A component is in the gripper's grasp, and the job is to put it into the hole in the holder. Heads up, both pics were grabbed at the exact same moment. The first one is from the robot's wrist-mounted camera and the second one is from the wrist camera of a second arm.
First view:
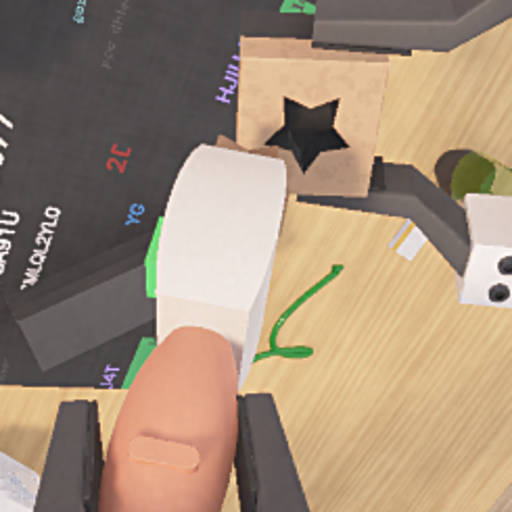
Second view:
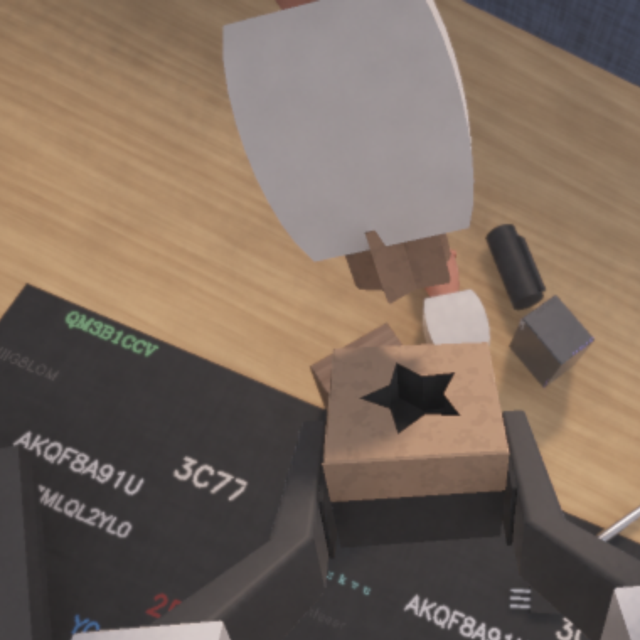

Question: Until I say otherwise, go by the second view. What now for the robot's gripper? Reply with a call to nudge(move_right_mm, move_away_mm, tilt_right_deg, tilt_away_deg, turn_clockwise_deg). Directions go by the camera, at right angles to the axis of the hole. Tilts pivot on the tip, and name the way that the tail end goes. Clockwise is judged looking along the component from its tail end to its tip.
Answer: nudge(-0.2, -12.5, 13, -10, -4)
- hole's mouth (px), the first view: (308, 132)
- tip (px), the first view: (246, 169)
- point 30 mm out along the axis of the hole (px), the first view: (318, 216)
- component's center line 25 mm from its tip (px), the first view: (219, 271)
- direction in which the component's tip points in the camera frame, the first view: [0.18, -0.83, 0.52]
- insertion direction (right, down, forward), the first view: [0.00, -0.71, 0.71]
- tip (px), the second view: (409, 279)
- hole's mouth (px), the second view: (414, 395)
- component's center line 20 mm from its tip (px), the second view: (373, 159)
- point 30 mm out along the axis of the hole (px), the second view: (406, 239)
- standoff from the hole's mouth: 15.4 mm
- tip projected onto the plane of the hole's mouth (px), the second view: (412, 349)
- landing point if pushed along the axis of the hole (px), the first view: (245, 129)
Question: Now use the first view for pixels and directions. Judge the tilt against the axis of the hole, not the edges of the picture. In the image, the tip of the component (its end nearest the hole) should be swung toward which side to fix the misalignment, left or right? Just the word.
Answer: left
